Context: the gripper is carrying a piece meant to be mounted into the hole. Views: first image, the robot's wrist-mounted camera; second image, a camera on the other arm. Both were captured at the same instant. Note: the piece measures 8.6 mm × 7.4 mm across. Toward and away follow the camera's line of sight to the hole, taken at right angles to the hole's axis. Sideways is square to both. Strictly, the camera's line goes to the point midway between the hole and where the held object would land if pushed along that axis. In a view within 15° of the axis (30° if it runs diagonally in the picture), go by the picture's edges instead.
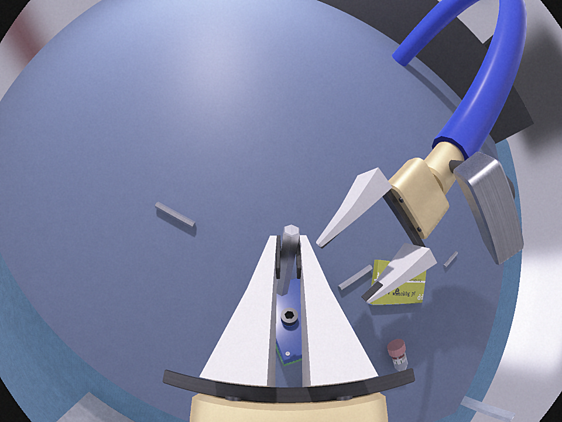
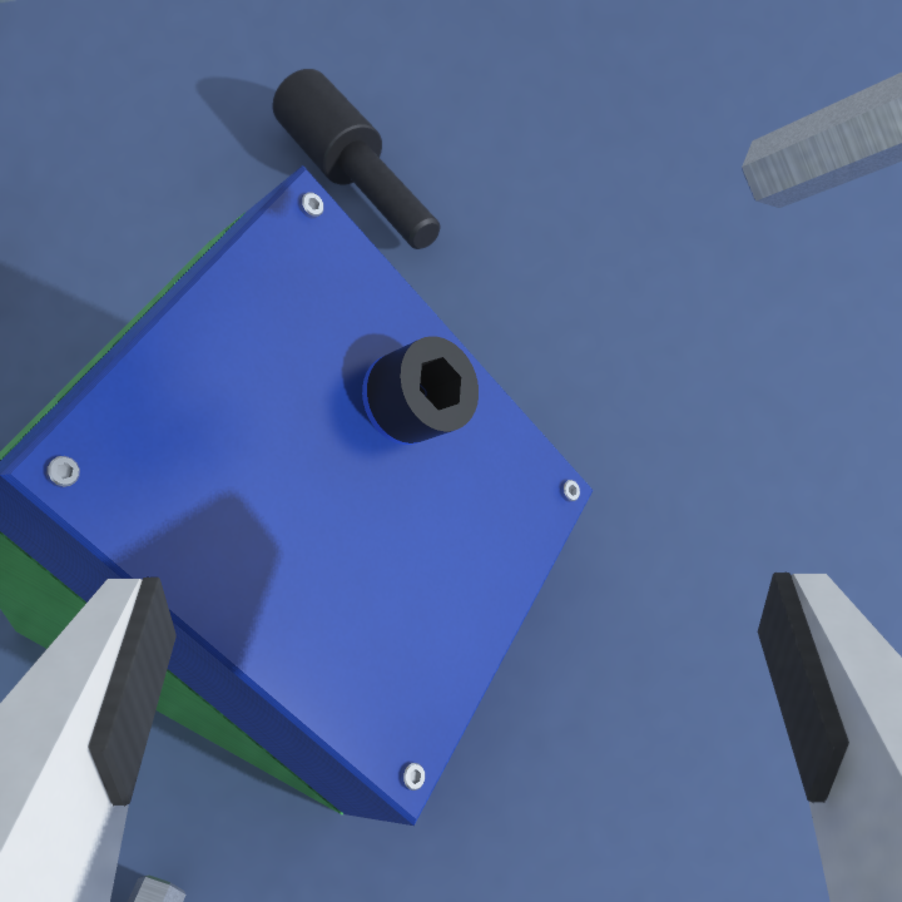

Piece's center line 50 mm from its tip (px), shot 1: (290, 238)
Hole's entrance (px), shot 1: (289, 315)
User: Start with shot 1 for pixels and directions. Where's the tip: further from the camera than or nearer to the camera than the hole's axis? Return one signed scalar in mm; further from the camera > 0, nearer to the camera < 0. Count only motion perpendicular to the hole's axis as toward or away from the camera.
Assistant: -8
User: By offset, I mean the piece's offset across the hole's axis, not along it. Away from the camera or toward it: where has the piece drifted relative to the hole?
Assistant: Toward it
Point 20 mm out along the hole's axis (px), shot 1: (289, 306)
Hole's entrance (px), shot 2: (440, 383)
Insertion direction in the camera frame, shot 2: [-0.61, 0.19, 0.77]
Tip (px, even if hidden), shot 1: (281, 291)
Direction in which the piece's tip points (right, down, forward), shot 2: [-0.56, 0.12, 0.82]
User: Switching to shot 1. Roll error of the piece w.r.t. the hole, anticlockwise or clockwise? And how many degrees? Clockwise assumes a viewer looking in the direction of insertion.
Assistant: Clockwise, 20 degrees
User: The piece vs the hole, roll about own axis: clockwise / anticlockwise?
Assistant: Clockwise
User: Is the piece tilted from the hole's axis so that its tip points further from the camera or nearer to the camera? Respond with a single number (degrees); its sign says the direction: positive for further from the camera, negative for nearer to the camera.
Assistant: -2
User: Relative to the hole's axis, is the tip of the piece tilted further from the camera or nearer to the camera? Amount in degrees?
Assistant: Nearer, 2 degrees
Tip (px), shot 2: (762, 176)
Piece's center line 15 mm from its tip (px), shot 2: (875, 128)
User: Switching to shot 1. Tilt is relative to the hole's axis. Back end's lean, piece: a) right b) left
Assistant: a
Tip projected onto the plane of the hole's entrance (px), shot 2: (445, 326)
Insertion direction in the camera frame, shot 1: [-0.01, 0.78, 0.63]
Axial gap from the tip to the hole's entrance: 63 mm
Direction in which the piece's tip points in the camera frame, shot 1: [-0.10, 0.80, 0.60]
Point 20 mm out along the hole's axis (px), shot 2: (521, 351)
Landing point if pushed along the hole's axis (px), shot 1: (282, 322)
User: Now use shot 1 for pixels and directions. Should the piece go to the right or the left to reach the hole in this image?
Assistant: The right
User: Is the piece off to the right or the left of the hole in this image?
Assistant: The left
